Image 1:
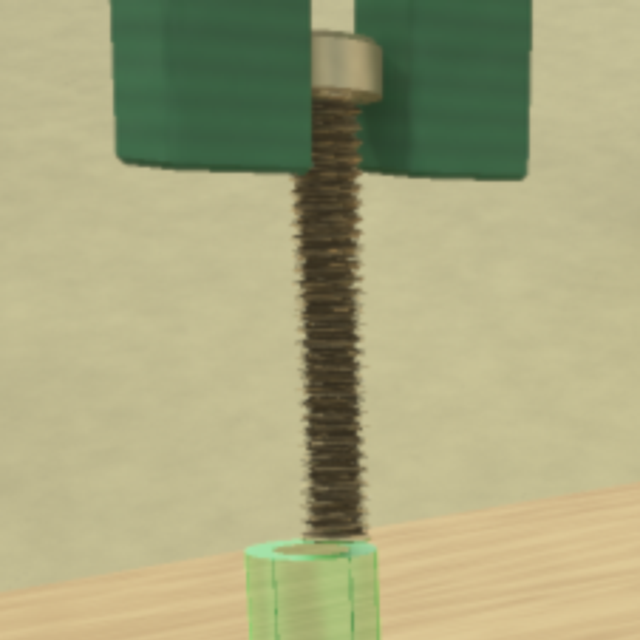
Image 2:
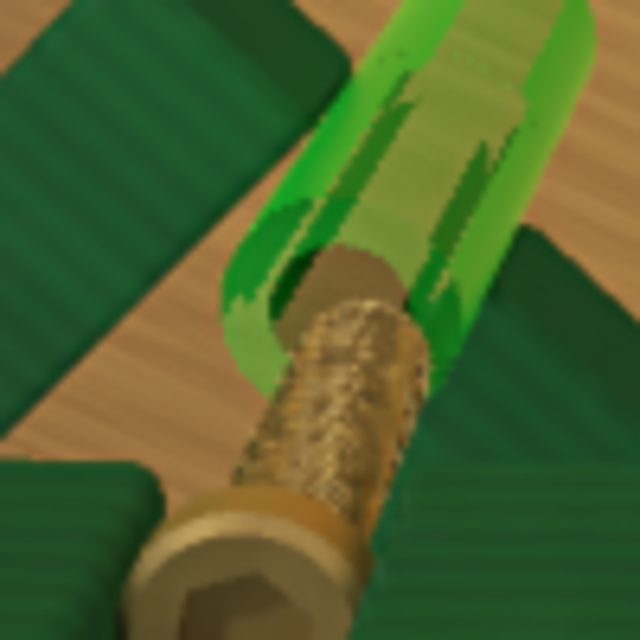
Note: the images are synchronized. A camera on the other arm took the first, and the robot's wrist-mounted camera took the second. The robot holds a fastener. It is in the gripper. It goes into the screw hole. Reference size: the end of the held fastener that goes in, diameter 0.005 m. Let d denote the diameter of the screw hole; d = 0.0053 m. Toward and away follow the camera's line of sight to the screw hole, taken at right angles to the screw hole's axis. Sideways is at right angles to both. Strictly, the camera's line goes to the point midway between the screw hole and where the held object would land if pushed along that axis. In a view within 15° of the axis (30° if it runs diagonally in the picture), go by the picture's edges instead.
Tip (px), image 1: [336, 541]
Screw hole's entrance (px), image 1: [311, 549]
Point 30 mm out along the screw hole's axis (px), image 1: [289, 91]
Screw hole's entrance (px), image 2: [340, 312]
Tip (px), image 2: [366, 361]
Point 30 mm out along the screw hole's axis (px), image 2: [170, 610]
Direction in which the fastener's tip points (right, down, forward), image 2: [-0.07, -0.28, 0.96]
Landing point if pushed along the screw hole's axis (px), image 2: [369, 355]
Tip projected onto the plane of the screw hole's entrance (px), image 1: [337, 550]

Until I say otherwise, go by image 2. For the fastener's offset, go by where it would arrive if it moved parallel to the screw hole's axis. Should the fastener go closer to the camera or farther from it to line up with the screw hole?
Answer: Closer

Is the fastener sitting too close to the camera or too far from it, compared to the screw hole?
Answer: Too far

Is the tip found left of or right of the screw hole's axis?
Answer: Right

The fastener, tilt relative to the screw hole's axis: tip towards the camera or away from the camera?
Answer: Away

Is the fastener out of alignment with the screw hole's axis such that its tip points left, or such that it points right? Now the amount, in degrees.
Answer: Left, 1.1°

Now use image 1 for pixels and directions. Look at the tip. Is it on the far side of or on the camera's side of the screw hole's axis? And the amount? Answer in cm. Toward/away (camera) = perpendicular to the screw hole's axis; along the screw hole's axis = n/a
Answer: Camera's side, 0.08 cm

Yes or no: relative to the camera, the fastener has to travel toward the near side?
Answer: No
